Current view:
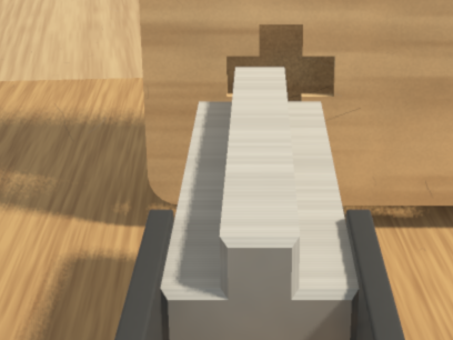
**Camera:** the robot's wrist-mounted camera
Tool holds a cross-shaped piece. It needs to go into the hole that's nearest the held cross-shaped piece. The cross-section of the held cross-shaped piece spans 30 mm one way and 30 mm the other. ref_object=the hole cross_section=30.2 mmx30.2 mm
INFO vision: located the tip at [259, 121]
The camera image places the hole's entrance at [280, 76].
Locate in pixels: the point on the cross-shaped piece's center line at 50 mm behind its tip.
[259, 232]

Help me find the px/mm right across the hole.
3.6

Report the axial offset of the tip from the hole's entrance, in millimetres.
23.2 mm

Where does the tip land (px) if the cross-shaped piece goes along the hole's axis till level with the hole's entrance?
[259, 87]

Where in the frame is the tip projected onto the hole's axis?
[283, 109]

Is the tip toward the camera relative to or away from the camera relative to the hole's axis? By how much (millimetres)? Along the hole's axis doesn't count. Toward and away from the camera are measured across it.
Away, 3.1 mm

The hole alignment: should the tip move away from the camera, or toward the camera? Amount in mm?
Toward, 3.1 mm

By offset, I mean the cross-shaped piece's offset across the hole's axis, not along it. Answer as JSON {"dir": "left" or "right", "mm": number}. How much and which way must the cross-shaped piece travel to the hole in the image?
{"dir": "right", "mm": 5.9}

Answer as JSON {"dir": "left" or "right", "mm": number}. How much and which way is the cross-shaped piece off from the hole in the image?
{"dir": "left", "mm": 5.9}
